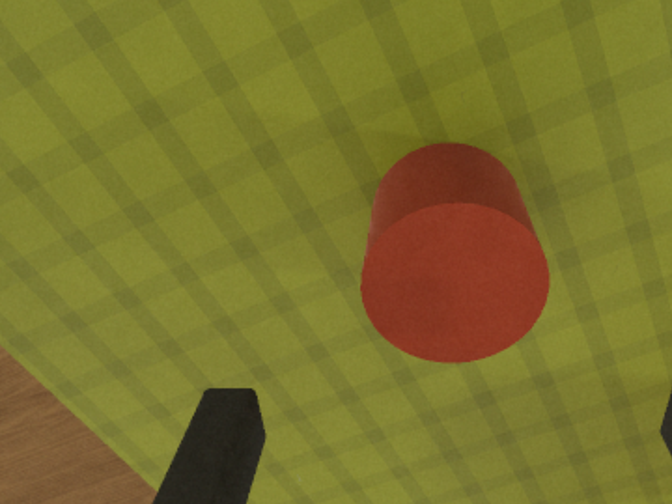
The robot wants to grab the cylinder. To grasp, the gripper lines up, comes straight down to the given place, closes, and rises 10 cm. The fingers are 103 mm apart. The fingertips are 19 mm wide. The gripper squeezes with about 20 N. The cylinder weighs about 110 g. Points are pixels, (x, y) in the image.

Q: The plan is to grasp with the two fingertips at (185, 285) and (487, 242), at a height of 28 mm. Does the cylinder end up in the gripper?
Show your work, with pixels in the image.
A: Way in: a finger hits the cylinder at (539, 297).
Answer: No.
